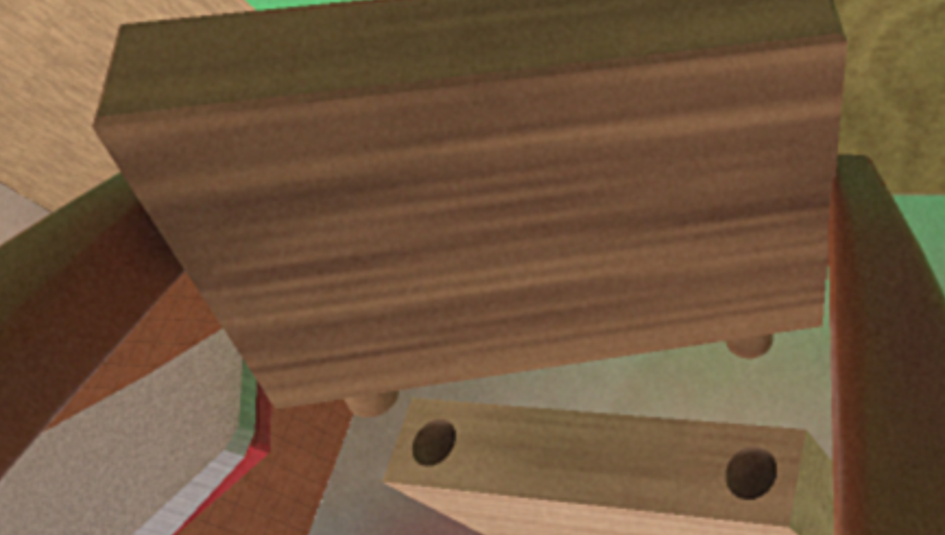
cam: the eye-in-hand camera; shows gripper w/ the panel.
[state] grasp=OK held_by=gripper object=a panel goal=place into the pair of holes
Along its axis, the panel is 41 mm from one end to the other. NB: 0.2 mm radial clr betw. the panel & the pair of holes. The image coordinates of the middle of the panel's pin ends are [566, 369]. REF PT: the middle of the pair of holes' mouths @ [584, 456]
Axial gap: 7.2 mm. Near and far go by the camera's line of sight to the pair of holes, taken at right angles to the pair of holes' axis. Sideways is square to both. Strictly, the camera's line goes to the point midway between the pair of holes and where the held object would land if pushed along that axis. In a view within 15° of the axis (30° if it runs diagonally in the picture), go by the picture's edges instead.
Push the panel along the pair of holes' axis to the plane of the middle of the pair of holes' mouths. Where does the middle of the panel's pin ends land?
[600, 398]
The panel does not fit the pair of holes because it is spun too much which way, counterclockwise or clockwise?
counterclockwise
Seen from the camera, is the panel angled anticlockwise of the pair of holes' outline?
Yes
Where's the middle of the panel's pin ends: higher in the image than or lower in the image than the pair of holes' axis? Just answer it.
higher
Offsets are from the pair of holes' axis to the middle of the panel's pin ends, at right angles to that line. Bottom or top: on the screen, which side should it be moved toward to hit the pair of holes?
bottom
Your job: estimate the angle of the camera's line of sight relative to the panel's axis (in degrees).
33
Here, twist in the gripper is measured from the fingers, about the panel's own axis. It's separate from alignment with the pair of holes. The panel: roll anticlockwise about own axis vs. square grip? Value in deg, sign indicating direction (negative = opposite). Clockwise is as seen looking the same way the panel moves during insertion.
+13
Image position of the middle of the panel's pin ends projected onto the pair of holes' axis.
[548, 431]
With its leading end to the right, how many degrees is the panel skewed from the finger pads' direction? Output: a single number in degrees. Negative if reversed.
0
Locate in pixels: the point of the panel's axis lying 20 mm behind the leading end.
[534, 234]
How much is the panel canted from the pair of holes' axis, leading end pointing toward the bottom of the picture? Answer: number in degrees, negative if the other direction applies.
+18
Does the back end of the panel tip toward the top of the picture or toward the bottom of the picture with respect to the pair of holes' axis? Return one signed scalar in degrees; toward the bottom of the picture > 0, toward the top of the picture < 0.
-18
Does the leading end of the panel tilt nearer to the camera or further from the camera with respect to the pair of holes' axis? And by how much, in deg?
9° further
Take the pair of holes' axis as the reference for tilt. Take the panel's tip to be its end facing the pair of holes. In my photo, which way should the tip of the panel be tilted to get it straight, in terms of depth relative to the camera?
Toward the camera
